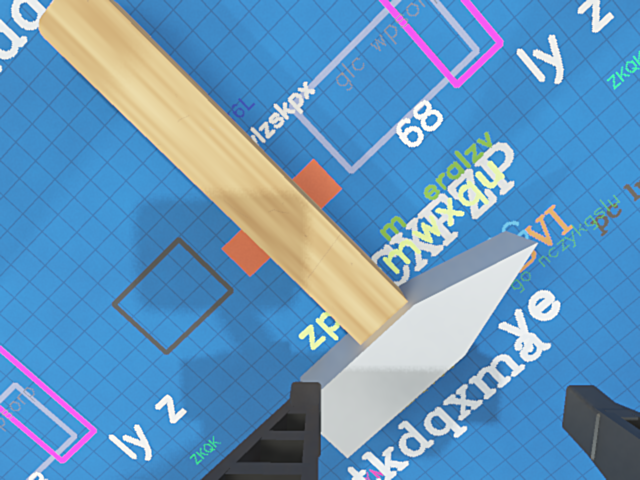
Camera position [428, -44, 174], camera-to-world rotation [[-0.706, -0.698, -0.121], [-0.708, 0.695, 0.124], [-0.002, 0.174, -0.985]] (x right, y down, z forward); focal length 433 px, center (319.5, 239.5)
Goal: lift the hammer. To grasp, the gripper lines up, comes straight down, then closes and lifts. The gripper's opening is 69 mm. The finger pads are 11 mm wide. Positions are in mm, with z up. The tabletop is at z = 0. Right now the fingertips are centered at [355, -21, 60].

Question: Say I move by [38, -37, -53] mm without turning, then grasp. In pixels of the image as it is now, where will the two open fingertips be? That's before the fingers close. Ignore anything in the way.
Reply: [318, 202] and [497, 204]

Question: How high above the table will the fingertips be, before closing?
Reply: 7 mm

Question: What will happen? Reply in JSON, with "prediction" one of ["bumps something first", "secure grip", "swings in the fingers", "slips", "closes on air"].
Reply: {"prediction": "bumps something first"}

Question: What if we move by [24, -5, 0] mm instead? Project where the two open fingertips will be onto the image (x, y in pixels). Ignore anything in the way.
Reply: [274, 335] and [523, 338]

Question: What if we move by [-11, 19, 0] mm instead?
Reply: [301, 468] and [536, 471]
